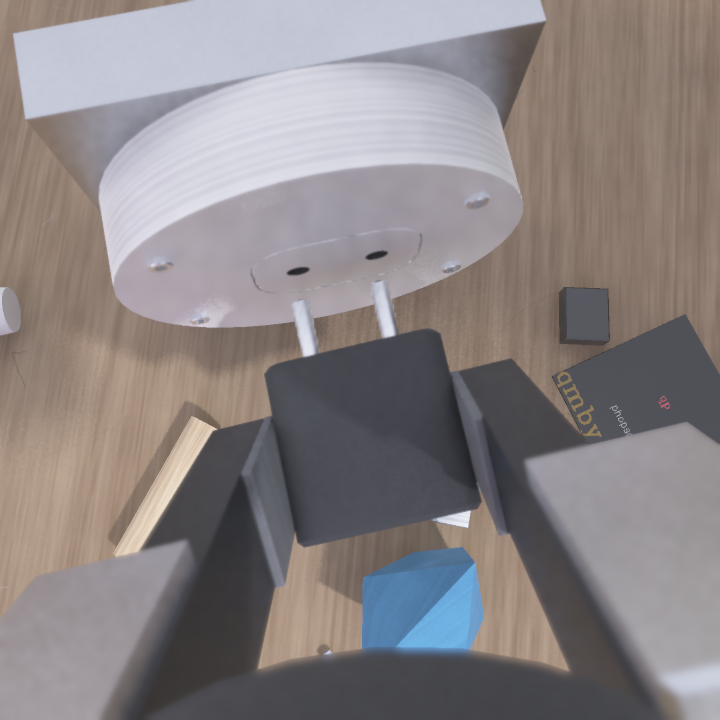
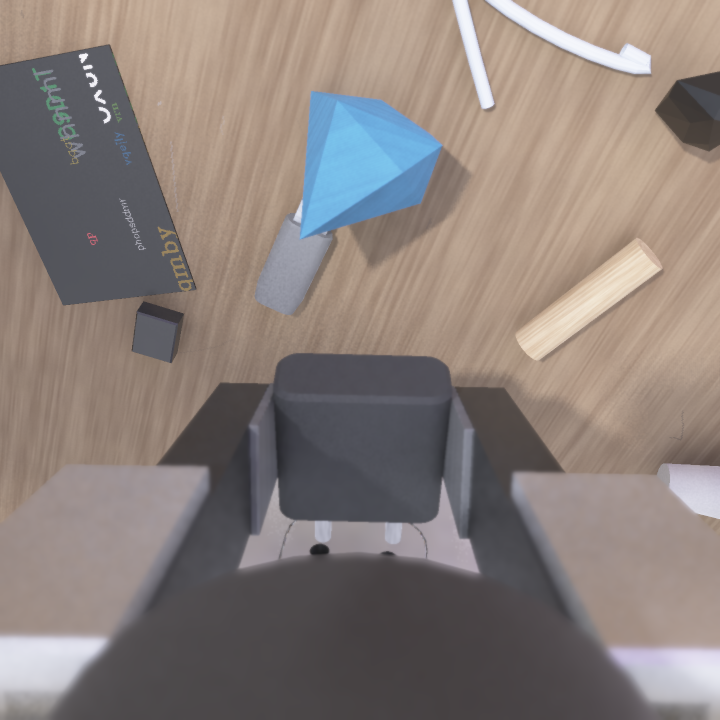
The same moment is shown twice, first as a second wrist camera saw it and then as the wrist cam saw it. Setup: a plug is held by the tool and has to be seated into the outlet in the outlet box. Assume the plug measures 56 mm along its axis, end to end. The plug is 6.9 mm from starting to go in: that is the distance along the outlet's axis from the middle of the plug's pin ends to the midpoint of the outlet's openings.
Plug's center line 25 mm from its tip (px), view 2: (360, 471)
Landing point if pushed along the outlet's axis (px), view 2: (357, 555)
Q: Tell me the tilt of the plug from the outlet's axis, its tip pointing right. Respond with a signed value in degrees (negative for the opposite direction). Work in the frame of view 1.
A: 0.0
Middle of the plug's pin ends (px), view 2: (358, 538)
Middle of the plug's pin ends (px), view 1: (339, 291)
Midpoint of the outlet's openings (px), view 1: (337, 263)
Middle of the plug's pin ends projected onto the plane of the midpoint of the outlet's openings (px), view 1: (332, 264)
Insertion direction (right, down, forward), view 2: [-0.02, 0.82, 0.58]
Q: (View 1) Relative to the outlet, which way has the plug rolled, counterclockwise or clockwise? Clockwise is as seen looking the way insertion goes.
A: Counterclockwise
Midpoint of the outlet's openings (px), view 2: (353, 555)
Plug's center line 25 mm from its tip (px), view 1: (361, 394)
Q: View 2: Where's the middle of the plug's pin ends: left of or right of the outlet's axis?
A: Right
